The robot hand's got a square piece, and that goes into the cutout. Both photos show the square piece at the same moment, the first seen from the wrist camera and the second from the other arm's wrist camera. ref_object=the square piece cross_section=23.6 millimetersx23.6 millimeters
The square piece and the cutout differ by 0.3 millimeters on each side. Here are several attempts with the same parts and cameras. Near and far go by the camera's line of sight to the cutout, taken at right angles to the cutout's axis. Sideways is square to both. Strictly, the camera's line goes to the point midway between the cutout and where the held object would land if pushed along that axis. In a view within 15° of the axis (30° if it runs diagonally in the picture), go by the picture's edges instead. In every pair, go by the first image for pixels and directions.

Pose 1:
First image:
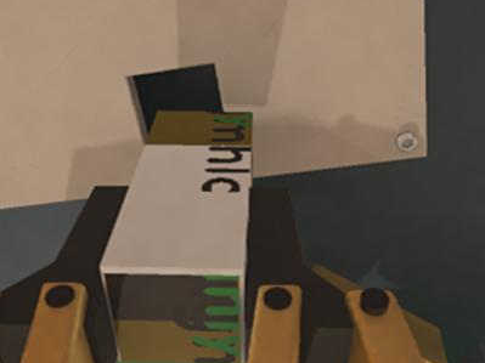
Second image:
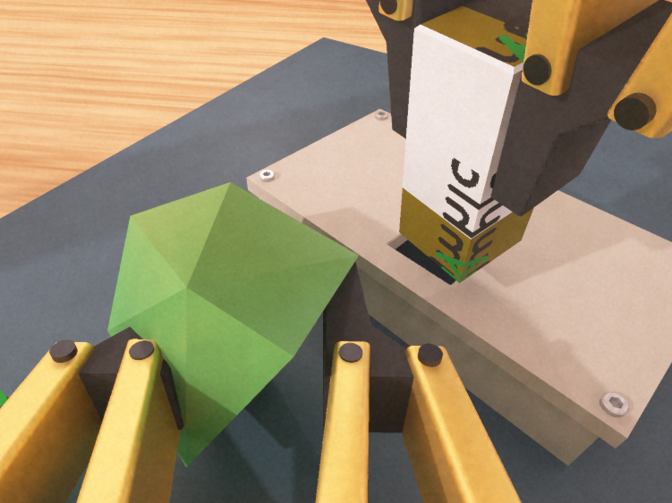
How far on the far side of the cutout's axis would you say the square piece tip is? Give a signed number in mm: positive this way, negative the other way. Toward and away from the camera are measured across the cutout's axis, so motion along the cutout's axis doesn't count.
+2.0
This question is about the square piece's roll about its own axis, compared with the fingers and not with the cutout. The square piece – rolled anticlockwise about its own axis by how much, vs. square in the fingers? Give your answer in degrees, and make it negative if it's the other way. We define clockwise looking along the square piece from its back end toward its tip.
0.0
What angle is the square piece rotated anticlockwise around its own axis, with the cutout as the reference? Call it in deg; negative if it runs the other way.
-9.4
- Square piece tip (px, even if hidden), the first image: (207, 151)
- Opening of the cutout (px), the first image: (179, 113)

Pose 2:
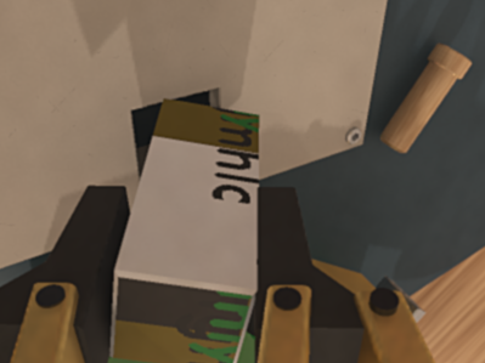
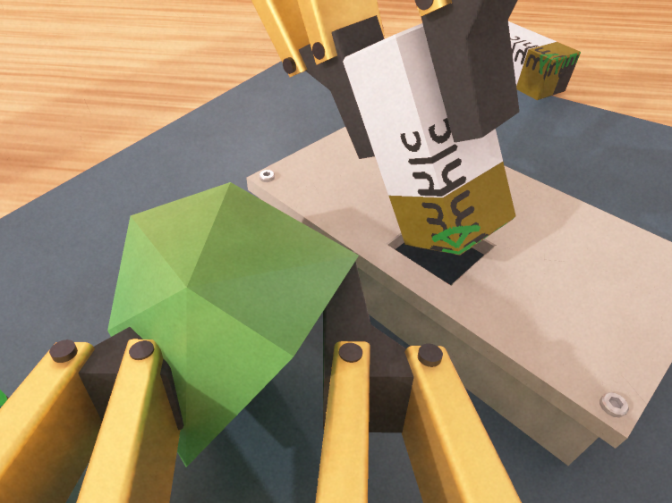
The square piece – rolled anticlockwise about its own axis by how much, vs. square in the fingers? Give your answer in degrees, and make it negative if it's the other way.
-10.8
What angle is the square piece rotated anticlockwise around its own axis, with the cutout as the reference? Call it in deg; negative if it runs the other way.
-9.6
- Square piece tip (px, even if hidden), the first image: (205, 144)
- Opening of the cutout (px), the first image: (179, 139)

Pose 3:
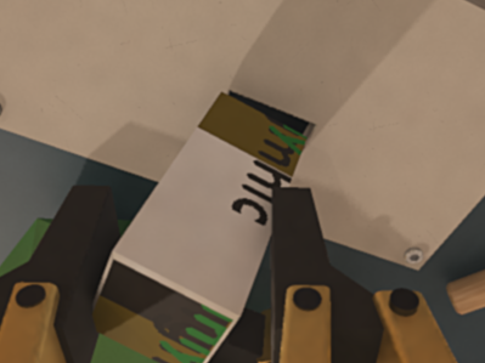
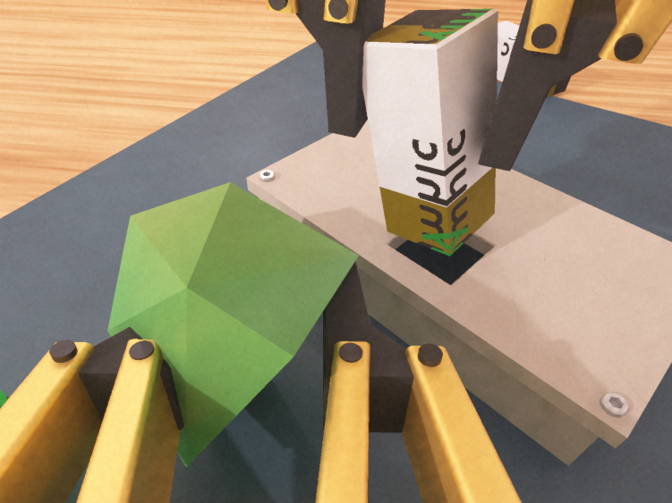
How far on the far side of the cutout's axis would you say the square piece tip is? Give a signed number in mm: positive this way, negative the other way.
-2.8
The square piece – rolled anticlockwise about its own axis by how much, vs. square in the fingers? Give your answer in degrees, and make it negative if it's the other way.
-23.5
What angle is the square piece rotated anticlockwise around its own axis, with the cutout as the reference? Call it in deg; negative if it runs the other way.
-0.1
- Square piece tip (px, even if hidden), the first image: (246, 147)
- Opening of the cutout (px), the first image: (255, 145)

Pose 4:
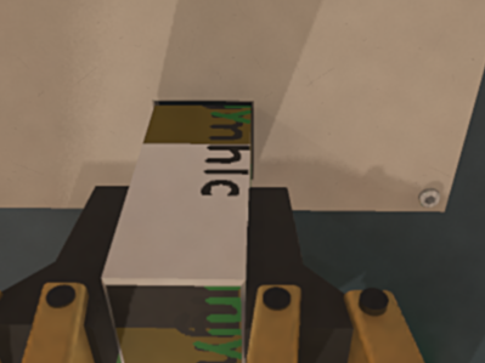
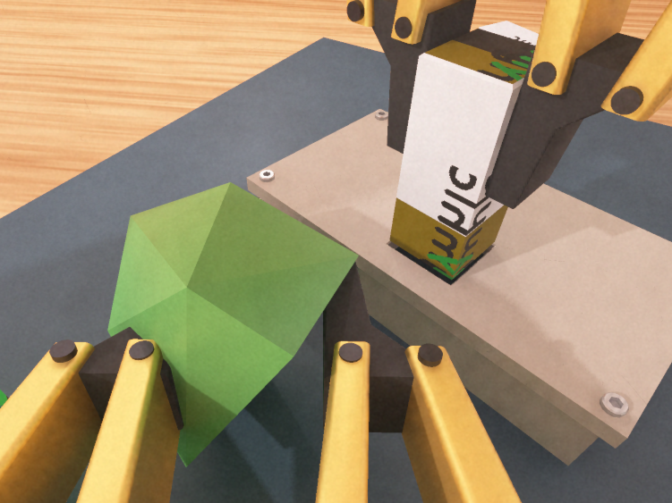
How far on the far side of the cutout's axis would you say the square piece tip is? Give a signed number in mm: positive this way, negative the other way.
0.0
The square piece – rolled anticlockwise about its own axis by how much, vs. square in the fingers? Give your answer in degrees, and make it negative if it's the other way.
0.0
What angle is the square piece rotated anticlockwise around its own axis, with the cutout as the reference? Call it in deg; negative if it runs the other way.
0.0
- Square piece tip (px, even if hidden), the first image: (205, 144)
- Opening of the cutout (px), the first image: (205, 143)

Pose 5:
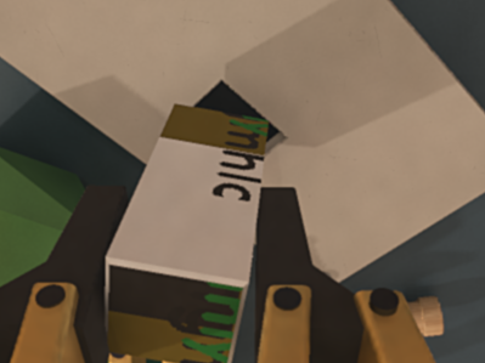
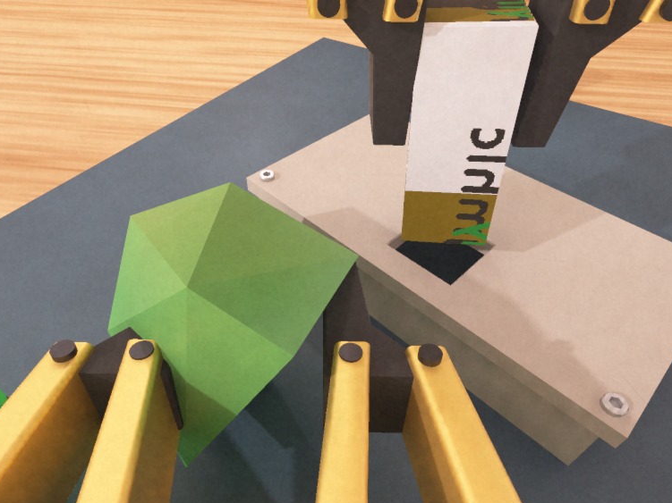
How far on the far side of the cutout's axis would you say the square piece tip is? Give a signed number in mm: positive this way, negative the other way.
-1.3
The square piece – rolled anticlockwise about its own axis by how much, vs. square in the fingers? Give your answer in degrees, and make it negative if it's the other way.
-9.0
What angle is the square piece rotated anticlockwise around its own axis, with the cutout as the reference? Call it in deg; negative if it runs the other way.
+35.8
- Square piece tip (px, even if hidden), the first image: (216, 151)
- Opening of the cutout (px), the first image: (223, 137)

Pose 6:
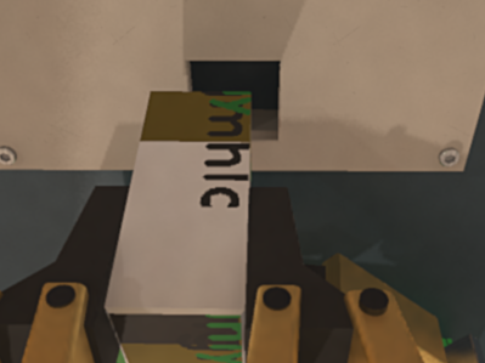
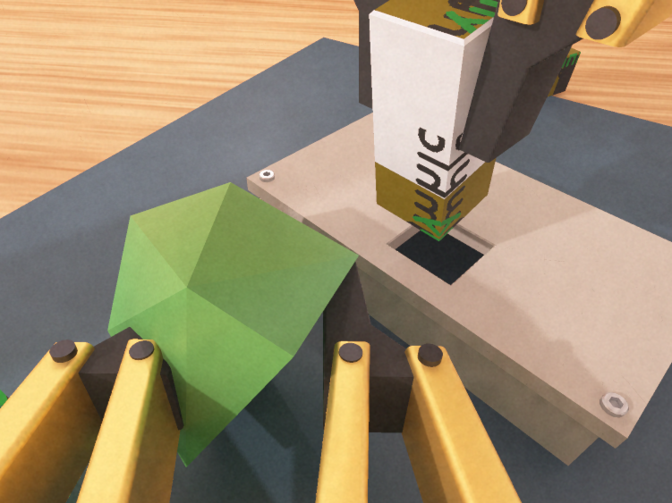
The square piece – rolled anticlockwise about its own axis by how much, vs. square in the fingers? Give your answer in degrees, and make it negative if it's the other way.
-0.1
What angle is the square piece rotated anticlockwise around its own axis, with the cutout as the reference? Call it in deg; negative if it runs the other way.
-0.4
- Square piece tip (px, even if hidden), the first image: (204, 127)
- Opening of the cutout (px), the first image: (234, 103)
